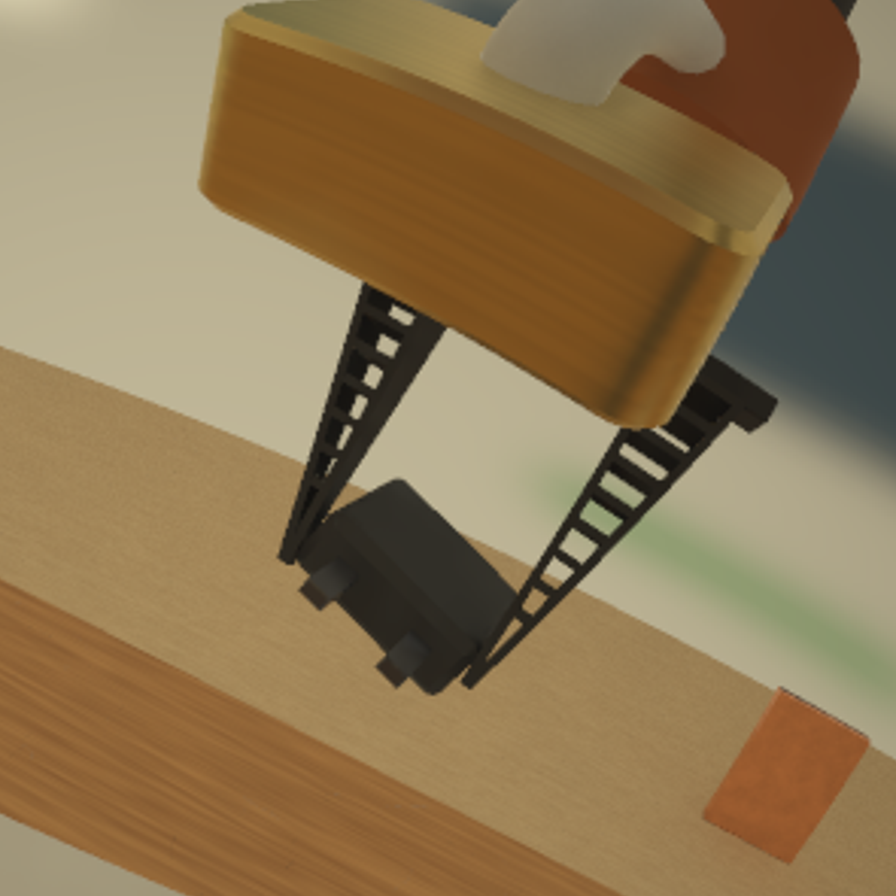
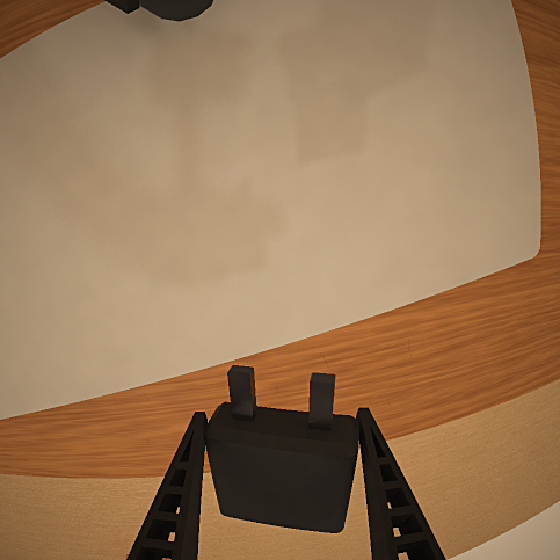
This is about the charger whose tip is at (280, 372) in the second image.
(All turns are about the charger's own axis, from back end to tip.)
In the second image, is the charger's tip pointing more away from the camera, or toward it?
toward
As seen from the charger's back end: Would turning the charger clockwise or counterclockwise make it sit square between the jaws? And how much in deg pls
clockwise, 12.6°
